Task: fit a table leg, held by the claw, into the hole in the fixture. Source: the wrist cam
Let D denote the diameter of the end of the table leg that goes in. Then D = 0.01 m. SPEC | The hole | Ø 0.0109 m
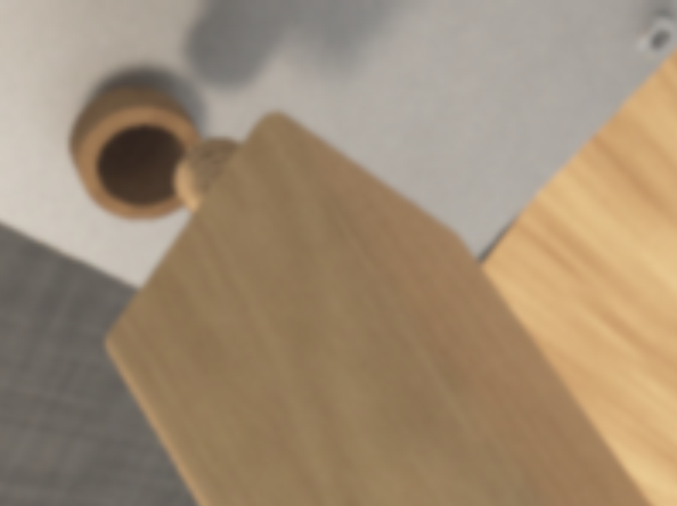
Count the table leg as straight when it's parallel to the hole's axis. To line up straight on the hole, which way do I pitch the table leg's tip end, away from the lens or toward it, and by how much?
Toward the lens, 2°
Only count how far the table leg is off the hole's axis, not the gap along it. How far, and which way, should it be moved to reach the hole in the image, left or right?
7 mm left
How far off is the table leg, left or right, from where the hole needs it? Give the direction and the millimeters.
7 mm right
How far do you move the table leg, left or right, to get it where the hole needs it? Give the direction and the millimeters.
7 mm left
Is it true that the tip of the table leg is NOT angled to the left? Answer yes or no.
no
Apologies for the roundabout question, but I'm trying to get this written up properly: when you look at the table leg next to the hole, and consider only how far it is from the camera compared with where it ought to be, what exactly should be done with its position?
Move it farther from the camera
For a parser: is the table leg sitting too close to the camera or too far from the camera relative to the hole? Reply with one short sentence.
It is too close to the camera.
